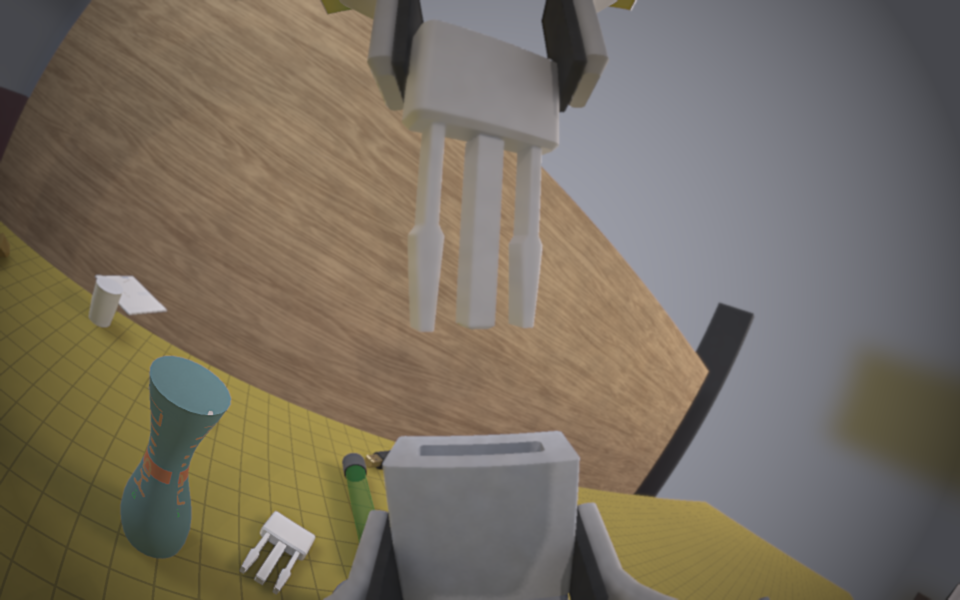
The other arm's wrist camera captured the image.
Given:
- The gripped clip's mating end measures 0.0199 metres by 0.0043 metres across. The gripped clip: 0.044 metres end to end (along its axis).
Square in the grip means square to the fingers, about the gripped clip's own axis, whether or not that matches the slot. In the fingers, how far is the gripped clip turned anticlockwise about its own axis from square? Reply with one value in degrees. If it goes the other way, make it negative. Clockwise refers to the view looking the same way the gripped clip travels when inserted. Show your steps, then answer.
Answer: Across its tip, its midline runs from (414, 328) to (525, 325)
Square in the fingers, that would run from (412, 323) to (536, 329)
So it's rolled about 28° anticlockwise
So: 28
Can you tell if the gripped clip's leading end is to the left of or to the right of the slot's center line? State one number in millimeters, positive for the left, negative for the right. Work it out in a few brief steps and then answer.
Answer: Tip at (474, 327), slot at (480, 449)
Gap along the axis ≈ 20.6 mm
Pushed straight in, it lands at (479, 462)
Its miss has a component of 1.8 px to the left
Scale that way ≈ 6.35 px/mm
Offset = 1.8 / 6.35 = 0.3 mm
So: 0.3
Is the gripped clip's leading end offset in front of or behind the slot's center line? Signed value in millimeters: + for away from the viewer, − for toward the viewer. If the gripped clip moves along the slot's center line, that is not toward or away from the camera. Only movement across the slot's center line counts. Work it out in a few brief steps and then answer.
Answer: Tip at (474, 327), slot at (480, 449)
Gap along the axis ≈ 20.6 mm
Pushed straight in, it lands at (479, 462)
Its miss has a component of 13.1 px toward the viewer
Scale that way ≈ 2.34 px/mm
Offset = 13.1 / 2.34 = 5.6 mm
So: -5.6
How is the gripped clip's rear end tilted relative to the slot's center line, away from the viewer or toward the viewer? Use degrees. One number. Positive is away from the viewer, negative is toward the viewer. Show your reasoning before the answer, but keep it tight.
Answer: If it were straight, the gripped clip would be seen about 88° from end-on
It's seen about 81° from end-on
Its rear end leans 88 - 81 = 7° toward the viewer, so its tip points away from the viewer
So: -7
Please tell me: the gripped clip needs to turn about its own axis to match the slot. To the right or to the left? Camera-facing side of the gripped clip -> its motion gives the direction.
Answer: left
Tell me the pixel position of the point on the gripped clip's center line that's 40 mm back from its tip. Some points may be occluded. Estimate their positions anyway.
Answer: (488, 67)
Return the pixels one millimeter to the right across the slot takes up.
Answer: 6.1
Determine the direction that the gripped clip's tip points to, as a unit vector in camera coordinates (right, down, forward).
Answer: [-0.05, 0.99, 0.09]
